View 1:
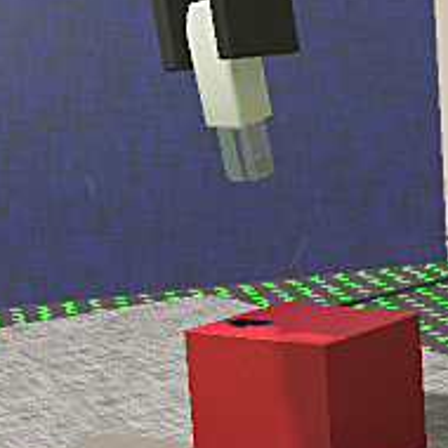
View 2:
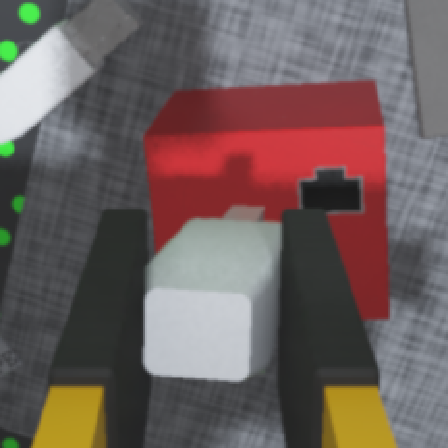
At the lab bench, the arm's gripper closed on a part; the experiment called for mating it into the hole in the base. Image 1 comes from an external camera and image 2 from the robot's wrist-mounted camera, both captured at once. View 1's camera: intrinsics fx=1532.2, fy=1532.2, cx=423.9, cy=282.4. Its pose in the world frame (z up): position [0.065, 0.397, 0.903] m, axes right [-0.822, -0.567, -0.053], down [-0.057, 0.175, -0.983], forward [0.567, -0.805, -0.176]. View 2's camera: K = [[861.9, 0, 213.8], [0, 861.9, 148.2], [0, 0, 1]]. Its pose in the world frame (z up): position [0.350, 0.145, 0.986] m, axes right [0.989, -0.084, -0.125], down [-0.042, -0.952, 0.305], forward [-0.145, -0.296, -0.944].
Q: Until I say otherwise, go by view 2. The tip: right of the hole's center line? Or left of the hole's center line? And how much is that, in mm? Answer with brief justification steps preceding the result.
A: Tip at (247, 240), hole at (330, 195)
Gap along the axis ≈ 42.7 mm
Pushed straight in, it lands at (266, 155)
Its miss has a component of 68.5 px left
Scale that way ≈ 4.91 px/mm
Offset = 68.5 / 4.91 = 14.0 mm
So: 14.0 mm left
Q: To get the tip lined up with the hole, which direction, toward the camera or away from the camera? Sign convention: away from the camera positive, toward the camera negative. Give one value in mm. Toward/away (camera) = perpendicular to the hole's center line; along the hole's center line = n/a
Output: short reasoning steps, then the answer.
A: View 2: tip at (247, 240), hole at (330, 195)
View 1: tip at (251, 175), hole at (249, 322)
Let g be the gap along the axis, d the offset away from view 2's camera, and s the offset to the right in view 2
s ≈ -14.0 mm
In view 2 it looks 7.0 mm out along the axis: 0.36 g + 0.93 d + 0.1 s = 7.0
In view 1 it looks 38.9 mm out along the axis: 0.98 g + 0.12 d + 0.15 s = 38.9
Solving: g = 42.8 mm, d = -7.5 mm
So: 7.5
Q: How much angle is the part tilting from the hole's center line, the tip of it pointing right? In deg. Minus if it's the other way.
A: 2
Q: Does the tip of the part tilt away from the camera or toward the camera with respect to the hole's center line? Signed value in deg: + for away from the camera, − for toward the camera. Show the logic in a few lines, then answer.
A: Tip at (247, 240)
30 mm back along its center line: (220, 291)
If it were straight, that would be at (225, 337)
The difference has a component of 43.0 px toward the camera
At about 7.18 px/mm, that's 43.0 / 7.18 = 6.0 mm
Its back end leans asin(6.0 / 30) = 12° that way, so its tip points away from the camera
So: 12
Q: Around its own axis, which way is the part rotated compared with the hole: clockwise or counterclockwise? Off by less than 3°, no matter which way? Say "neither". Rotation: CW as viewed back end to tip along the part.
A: Clockwise
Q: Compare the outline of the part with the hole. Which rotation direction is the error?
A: Clockwise
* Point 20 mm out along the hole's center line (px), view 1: (244, 252)
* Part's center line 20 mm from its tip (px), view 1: (235, 102)
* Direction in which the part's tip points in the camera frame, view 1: [0.16, 0.93, 0.34]
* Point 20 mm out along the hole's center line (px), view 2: (331, 234)
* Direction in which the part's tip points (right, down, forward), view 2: [0.15, -0.10, 0.98]
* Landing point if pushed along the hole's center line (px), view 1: (262, 332)
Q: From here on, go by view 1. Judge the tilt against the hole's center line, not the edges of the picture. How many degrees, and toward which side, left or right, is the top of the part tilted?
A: 7 degrees, left
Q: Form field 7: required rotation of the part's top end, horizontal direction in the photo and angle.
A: Right, 7°
